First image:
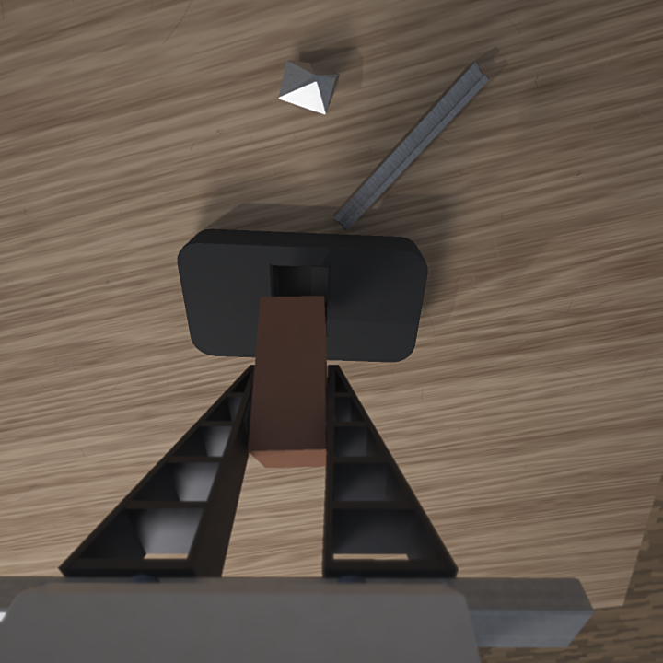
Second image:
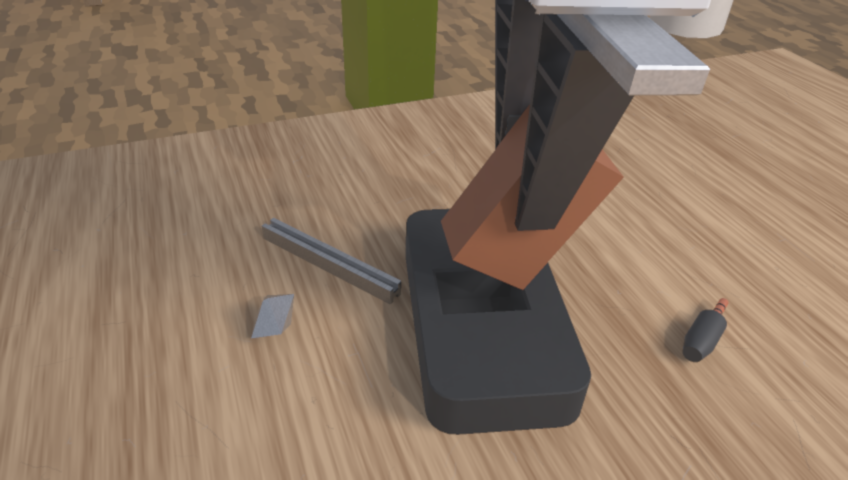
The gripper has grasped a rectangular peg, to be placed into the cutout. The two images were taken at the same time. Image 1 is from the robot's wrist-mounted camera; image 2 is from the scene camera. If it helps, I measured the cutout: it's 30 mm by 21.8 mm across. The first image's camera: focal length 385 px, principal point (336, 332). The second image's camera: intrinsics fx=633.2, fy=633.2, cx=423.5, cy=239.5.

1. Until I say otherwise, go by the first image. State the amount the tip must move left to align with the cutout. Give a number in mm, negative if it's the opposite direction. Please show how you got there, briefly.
Tip at (296, 318), cutout at (300, 301)
Gap along the axis ≈ 16.0 mm
Pushed straight in, it lands at (300, 299)
Its miss has a component of 0.8 px left
Scale that way ≈ 2.46 px/mm
Offset = 0.8 / 2.46 = 0.3 mm
=> -0.3
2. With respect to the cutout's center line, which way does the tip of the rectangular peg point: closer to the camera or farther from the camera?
Closer
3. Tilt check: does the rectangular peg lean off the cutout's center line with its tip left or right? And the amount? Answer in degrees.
Left, 8°
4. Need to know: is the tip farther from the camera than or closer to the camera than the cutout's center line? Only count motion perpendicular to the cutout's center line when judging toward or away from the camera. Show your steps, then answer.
The first image: tip at (296, 318), cutout at (300, 301)
The second image: tip at (481, 255), cutout at (480, 288)
Let g be the gap along the axis, d the offset away from the first image's camera, and s the offset to the right in the first image
s ≈ -0.3 mm
In the first image it looks 6.3 mm out along the axis: 0.45 g + 0.89 d = 6.3
In the second image it looks 11.5 mm out along the axis: 0.74 g + 0.05 d + 0.67 s = 11.5
Solving: g = 15.9 mm, d = -0.9 mm
=> Closer
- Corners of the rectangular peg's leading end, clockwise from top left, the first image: (260, 297), (324, 295), (326, 336), (273, 337)
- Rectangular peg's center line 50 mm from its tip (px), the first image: (292, 457)
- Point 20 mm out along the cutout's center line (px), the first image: (295, 326)
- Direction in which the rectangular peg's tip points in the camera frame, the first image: [-0.02, -0.88, 0.47]
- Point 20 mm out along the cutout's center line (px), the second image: (485, 245)
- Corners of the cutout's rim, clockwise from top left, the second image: (435, 270), (514, 267), (528, 308), (442, 312)
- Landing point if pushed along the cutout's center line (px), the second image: (477, 289)
